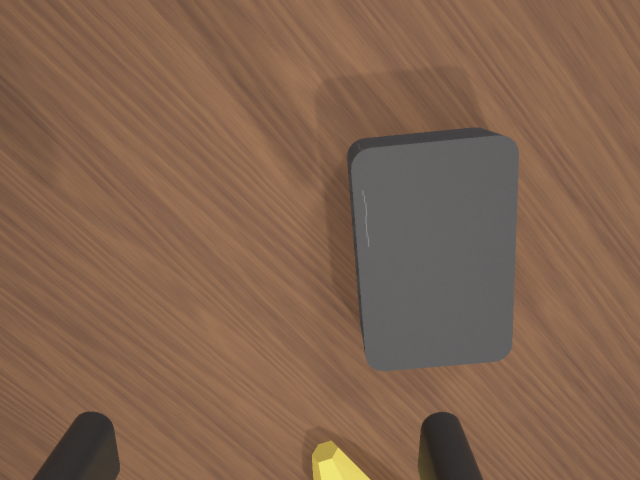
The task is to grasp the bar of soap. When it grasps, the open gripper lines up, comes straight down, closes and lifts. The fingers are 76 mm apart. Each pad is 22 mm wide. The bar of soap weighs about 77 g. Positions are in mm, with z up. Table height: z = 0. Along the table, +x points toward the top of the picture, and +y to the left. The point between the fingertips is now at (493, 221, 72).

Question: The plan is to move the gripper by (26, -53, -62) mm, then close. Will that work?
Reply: Yes

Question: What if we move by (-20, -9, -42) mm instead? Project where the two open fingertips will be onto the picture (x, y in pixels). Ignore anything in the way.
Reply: (200, 403) and (417, 403)

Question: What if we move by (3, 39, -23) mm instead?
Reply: (18, 379) and (273, 379)
